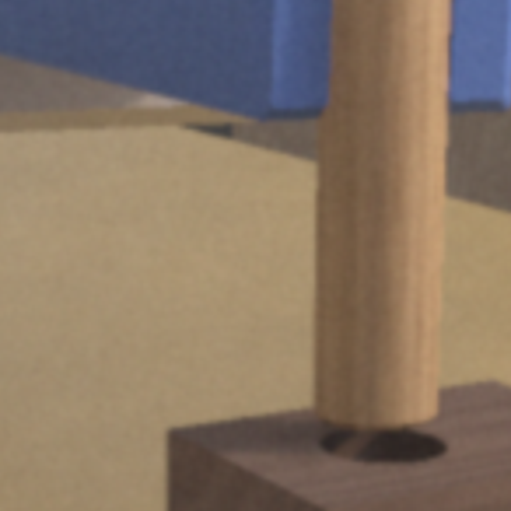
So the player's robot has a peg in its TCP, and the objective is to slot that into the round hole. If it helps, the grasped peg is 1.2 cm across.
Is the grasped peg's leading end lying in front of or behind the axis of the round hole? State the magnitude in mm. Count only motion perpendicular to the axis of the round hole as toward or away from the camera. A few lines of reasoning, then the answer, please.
Leading end at (374, 417), round hole at (383, 445)
Gap along the axis ≈ 2.2 mm
Pushed straight in, it lands at (373, 439)
Its miss has a component of 5.6 px away from the viewer
Scale that way ≈ 2.96 px/mm
Offset = 5.6 / 2.96 = 1.9 mm
=> 1.9 mm behind
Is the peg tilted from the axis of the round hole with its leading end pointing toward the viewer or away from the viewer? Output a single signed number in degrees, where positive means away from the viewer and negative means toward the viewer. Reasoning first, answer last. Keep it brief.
Leading end at (374, 417)
30 mm back along its center line: (381, 102)
If it were straight, that would be at (385, 103)
The difference has a component of 1.9 px away from the viewer
At about 1.8 px/mm, that's 1.9 / 1.8 = 1.1 mm
Its upper end leans asin(1.1 / 30) = 2° that way, so its leading end points toward the viewer
=> -2
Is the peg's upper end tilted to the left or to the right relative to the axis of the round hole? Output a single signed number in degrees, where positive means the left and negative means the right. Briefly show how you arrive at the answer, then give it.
Leading end at (374, 417)
30 mm back along its center line: (381, 102)
If it were straight, that would be at (385, 103)
The difference has a component of 3.9 px to the left
At about 10.86 px/mm, that's 3.9 / 10.86 = 0.4 mm
Its upper end leans asin(0.4 / 30) = 1° that way, so its leading end points to the right
=> 1
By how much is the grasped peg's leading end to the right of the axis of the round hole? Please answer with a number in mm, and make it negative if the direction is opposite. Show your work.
Leading end at (374, 417), round hole at (383, 445)
Gap along the axis ≈ 2.2 mm
Pushed straight in, it lands at (373, 439)
Its miss has a component of 10.0 px to the left
Scale that way ≈ 10.46 px/mm
Offset = 10.0 / 10.46 = 1.0 mm
=> -1.0
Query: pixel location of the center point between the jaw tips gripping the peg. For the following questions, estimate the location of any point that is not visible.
(391, 43)
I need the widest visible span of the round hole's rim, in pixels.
130
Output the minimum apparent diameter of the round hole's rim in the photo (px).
37
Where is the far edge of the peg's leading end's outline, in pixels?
(375, 404)
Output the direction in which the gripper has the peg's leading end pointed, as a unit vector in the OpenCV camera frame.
[0.00, 0.95, 0.30]
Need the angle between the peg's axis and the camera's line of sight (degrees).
76
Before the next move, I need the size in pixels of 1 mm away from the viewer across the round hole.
3.0
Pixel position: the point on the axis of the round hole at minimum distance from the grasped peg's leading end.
(384, 423)
